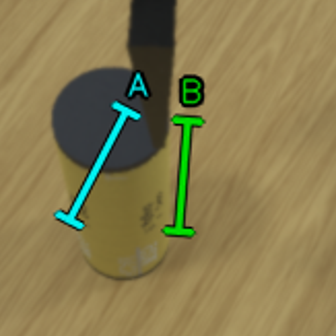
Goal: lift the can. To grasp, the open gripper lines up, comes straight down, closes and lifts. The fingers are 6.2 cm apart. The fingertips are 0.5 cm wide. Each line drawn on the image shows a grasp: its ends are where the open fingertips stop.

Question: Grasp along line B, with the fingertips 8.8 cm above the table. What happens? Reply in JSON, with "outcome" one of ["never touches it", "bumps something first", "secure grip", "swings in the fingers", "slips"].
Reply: {"outcome": "never touches it"}
